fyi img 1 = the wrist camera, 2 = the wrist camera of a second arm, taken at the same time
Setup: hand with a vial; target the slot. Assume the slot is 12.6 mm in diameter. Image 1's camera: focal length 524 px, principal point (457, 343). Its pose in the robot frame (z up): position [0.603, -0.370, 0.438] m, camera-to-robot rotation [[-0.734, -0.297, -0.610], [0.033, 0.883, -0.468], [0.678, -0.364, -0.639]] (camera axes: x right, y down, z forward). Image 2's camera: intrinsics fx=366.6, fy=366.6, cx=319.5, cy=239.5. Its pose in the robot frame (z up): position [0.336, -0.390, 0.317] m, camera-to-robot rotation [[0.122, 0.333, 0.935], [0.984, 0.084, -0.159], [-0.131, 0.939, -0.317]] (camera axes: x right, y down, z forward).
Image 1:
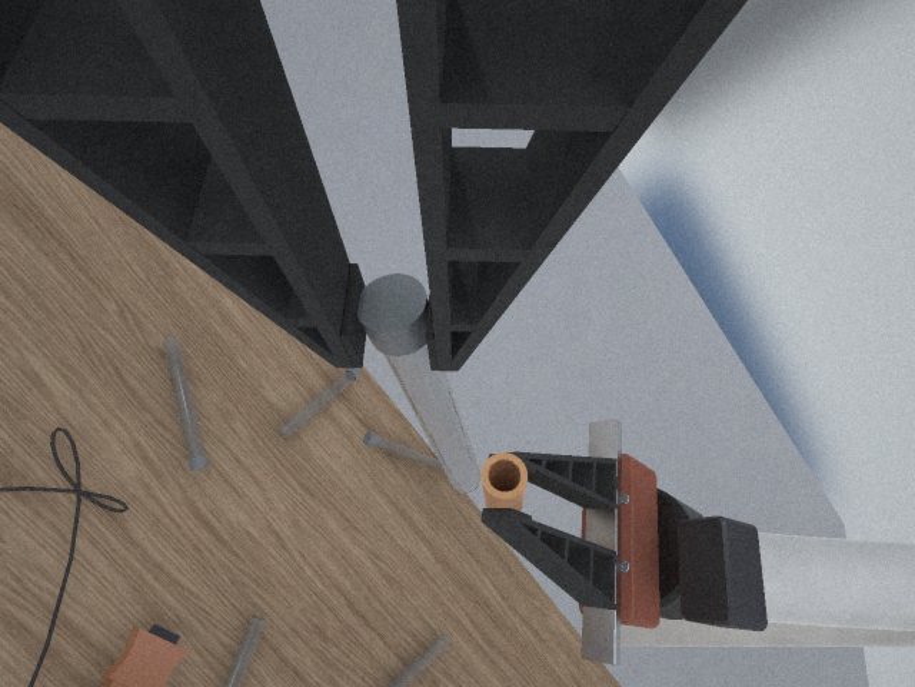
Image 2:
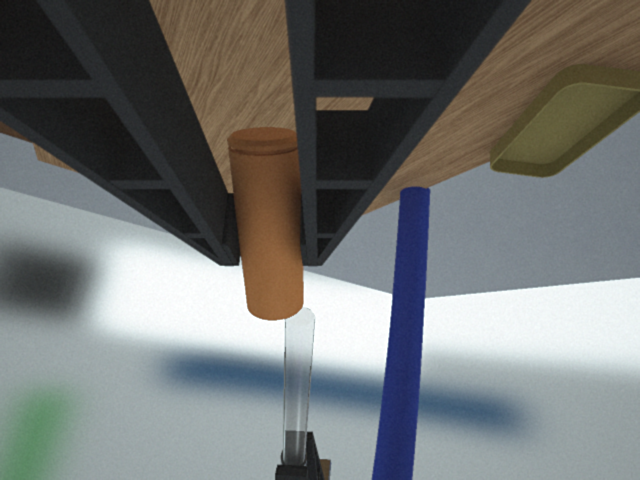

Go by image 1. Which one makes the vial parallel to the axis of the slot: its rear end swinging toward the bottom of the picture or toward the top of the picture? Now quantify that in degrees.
down, 4 degrees
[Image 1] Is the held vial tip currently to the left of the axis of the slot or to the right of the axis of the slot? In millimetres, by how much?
left, 14 mm
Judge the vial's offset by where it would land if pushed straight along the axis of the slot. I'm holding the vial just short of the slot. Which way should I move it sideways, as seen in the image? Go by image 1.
Right.
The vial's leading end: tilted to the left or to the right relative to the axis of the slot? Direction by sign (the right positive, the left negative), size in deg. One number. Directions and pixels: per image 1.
4
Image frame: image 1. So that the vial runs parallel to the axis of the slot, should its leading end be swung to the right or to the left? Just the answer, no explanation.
left
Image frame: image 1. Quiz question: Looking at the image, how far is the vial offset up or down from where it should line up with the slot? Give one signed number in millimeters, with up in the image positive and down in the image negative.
-5 mm
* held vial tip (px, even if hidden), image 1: (465, 478)
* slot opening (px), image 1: (504, 475)
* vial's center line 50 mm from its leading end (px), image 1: (442, 423)
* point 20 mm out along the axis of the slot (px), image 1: (504, 461)
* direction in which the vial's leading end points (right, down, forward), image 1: [0.15, 0.52, 0.84]
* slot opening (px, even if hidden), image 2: (275, 302)
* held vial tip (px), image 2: (300, 315)
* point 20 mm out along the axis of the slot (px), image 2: (278, 349)
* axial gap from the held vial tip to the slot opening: 16 mm
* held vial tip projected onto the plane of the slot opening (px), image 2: (299, 278)
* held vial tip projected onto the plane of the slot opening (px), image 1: (468, 488)
